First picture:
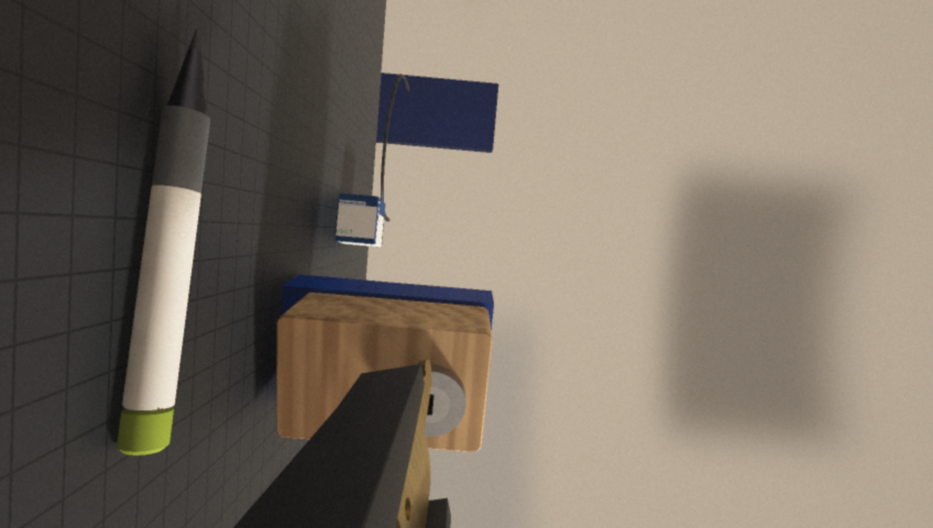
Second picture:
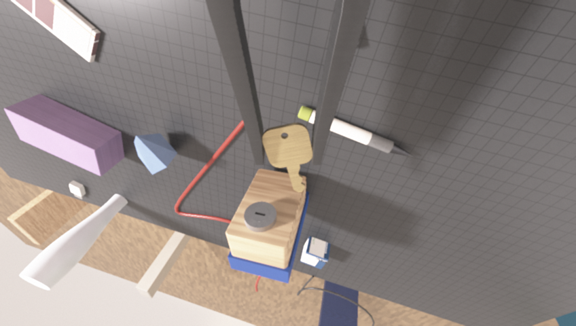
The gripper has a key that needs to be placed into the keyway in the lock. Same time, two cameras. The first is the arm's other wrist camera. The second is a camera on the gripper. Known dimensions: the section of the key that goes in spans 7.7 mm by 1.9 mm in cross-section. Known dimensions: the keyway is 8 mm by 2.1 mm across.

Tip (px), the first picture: (426, 363)
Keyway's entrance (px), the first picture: (430, 404)
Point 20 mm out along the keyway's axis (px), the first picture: (425, 437)
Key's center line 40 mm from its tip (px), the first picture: (402, 497)
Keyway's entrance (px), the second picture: (260, 213)
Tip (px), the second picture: (300, 191)
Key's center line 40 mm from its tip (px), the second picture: (285, 138)
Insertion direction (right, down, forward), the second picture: [0.00, 0.76, 0.65]
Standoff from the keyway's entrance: 32.2 mm
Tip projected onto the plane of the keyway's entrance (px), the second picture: (298, 221)
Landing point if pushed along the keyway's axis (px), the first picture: (434, 322)

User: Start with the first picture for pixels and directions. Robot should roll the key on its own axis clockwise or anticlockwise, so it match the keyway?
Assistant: clockwise

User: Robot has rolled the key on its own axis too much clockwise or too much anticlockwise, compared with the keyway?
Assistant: anticlockwise

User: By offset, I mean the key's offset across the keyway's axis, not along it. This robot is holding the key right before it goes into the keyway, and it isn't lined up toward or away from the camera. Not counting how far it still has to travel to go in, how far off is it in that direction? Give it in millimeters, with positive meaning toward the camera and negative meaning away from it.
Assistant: +29.4 mm

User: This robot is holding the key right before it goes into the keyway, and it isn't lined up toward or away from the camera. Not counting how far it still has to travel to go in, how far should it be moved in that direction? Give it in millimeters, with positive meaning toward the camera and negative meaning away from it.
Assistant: -29.4 mm

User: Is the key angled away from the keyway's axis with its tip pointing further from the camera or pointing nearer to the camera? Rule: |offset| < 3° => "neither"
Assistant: Nearer

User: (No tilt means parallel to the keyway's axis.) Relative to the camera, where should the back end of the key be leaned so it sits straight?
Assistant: Toward the camera

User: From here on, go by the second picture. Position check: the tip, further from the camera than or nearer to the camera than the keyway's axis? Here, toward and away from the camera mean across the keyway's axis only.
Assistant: Nearer
